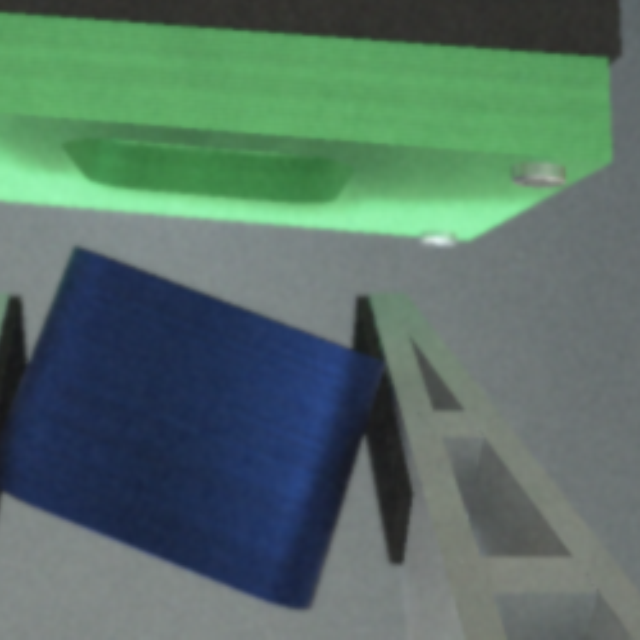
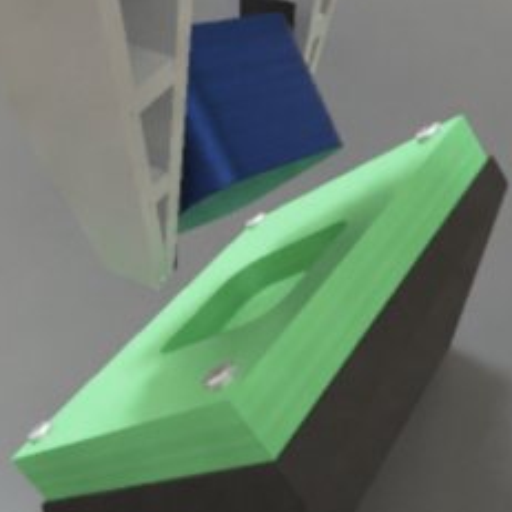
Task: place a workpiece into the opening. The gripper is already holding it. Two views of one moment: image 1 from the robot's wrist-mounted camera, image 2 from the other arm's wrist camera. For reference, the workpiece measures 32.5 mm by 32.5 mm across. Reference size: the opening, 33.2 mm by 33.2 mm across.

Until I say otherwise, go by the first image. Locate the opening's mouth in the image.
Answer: x=208, y=174

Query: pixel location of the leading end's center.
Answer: x=224, y=305

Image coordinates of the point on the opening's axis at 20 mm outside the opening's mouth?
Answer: x=193, y=344

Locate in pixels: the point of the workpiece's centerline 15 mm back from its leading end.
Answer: x=175, y=445

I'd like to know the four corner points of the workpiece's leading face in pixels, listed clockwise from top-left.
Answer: x=66, y=240, x=397, y=365, x=347, y=356, x=98, y=261

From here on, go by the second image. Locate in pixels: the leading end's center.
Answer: x=230, y=201

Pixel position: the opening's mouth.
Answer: x=252, y=287

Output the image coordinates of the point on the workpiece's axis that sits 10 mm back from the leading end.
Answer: x=204, y=145

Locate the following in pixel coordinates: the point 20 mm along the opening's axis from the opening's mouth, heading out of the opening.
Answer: x=187, y=195

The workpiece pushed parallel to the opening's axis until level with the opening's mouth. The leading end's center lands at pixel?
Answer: x=284, y=279

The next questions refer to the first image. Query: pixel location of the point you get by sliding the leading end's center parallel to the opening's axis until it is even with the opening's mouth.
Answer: x=235, y=160

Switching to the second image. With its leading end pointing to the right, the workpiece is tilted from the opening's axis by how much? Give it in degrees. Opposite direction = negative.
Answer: -9.4

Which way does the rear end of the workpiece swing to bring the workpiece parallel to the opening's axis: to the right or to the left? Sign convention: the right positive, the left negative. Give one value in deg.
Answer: -9.4

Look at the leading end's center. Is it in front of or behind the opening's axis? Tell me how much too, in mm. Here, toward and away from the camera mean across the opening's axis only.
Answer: 9.8 mm in front

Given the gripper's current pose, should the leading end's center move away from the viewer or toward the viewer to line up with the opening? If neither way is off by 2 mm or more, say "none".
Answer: away

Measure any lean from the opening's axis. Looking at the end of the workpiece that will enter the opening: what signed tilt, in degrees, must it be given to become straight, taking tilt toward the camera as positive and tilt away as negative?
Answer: -11.9°

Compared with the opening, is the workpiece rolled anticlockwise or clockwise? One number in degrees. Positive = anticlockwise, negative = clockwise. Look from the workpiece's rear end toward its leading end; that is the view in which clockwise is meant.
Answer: -2.1

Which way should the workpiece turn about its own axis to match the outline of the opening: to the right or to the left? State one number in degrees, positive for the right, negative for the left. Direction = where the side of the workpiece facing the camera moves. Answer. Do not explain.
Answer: +2.1

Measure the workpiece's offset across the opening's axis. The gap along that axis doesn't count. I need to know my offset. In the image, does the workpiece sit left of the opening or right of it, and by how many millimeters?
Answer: Right of it, 5.4 mm

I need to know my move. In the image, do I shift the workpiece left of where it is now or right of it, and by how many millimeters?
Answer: Left of it, 5.4 mm

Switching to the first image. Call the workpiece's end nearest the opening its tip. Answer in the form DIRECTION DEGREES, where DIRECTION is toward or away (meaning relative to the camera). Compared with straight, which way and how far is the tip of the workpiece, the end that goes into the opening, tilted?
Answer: toward 1.9

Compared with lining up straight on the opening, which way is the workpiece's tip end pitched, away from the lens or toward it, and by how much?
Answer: Toward the lens, 1.9°
